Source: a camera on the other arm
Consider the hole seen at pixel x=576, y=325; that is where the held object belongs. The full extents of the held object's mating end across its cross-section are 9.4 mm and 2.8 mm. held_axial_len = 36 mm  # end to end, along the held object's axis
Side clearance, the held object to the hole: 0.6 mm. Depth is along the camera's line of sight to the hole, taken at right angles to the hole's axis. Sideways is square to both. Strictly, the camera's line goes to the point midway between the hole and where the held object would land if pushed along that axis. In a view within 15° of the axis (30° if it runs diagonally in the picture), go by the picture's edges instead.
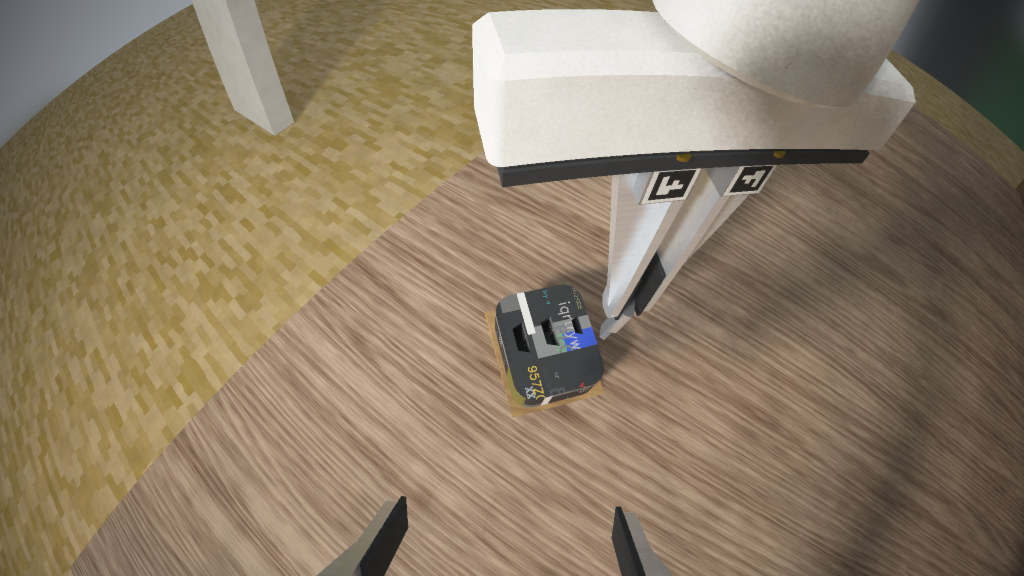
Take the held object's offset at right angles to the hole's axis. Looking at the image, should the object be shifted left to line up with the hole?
Yes

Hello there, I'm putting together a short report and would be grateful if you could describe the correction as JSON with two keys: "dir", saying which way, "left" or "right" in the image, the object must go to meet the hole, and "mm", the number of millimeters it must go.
{"dir": "left", "mm": 14}

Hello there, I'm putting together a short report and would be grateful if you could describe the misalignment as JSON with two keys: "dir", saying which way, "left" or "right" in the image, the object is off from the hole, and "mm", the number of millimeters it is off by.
{"dir": "right", "mm": 14}

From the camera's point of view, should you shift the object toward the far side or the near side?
The far side

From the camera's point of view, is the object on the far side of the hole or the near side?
The near side

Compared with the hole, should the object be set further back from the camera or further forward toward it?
Further back

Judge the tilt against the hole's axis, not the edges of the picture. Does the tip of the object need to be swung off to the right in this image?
Yes.

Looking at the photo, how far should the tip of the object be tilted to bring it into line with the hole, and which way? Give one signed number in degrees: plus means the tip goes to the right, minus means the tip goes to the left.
5°

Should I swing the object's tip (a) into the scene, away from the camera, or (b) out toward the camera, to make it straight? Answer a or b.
a

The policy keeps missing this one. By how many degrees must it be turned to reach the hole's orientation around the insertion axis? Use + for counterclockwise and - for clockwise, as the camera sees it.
27°

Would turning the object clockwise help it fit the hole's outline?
No.

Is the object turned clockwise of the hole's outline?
Yes.
